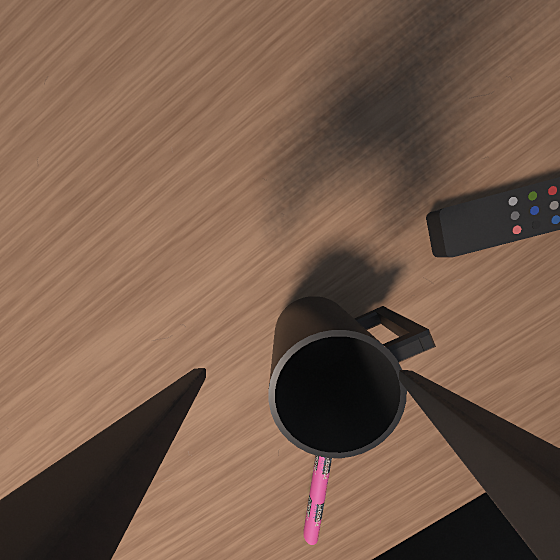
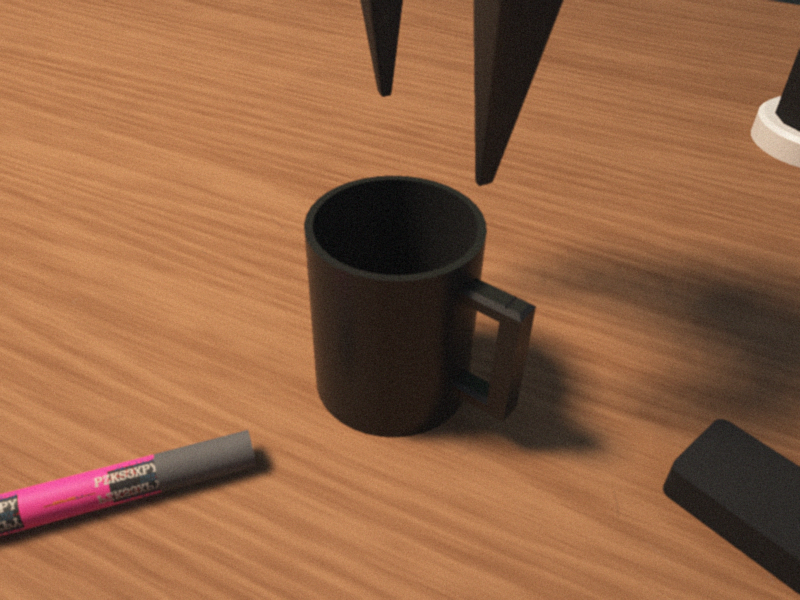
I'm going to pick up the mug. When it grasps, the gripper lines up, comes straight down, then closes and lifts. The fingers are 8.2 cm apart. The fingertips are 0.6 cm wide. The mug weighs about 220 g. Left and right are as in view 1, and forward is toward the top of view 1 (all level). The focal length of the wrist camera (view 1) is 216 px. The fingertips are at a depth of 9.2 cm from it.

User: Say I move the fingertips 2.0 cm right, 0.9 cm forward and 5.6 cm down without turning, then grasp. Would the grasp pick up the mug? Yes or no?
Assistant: No
